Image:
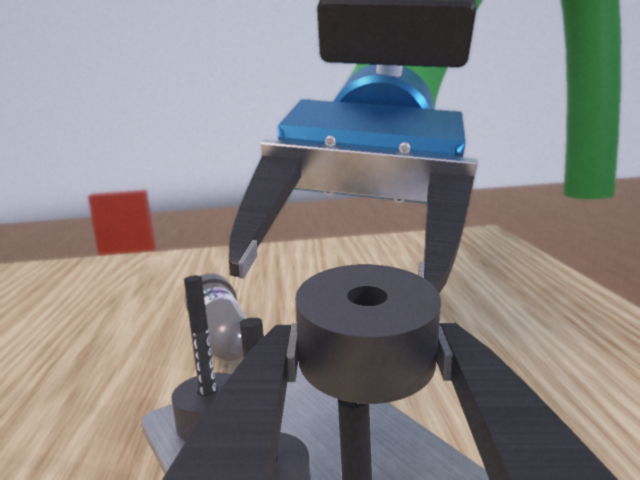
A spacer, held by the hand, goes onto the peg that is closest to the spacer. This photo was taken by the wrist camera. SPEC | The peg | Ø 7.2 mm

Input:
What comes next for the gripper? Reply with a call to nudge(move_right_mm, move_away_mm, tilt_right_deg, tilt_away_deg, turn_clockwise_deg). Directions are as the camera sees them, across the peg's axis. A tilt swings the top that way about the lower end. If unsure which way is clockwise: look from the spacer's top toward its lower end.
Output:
nudge(-3.4, 1.5, -2, 8, 0)
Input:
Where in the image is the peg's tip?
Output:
(353, 399)
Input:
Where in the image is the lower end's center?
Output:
(366, 357)
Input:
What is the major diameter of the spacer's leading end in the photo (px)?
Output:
138 px
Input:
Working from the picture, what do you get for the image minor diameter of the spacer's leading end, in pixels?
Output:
83 px
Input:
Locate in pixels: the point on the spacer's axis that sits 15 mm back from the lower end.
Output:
(367, 298)
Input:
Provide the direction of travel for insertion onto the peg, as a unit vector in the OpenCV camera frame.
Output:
[0.06, 0.96, 0.26]
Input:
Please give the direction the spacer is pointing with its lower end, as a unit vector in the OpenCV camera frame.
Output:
[0.02, 0.92, 0.39]
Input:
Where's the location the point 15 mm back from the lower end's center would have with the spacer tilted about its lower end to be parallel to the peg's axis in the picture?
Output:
(363, 294)
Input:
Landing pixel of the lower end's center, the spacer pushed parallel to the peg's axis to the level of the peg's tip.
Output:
(368, 402)
